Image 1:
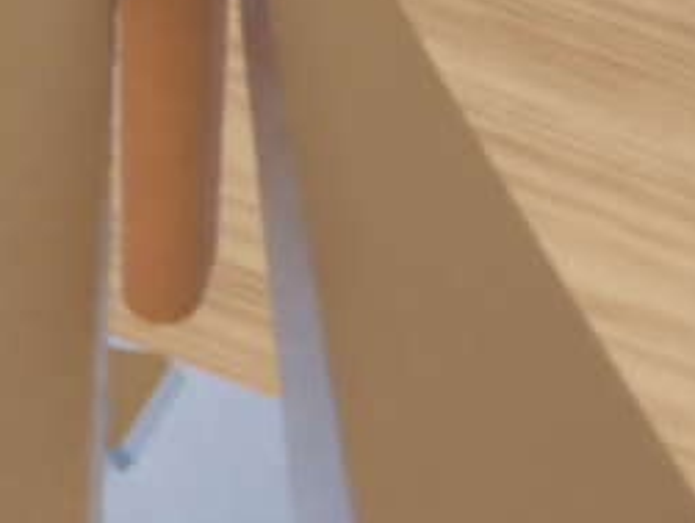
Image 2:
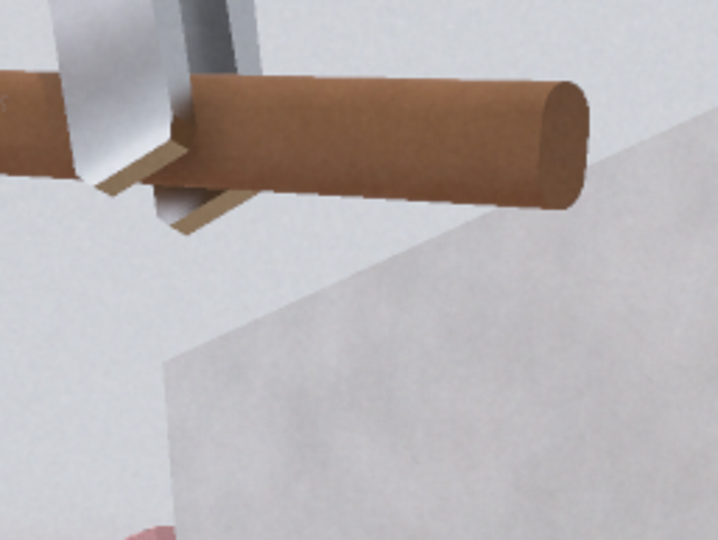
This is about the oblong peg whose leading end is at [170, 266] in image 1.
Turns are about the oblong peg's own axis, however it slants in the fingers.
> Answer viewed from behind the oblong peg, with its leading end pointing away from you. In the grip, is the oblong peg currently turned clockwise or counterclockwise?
clockwise
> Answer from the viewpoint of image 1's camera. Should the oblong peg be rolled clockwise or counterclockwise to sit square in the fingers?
counterclockwise
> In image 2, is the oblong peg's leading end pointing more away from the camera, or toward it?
toward
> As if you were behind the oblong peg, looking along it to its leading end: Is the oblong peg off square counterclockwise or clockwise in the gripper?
clockwise
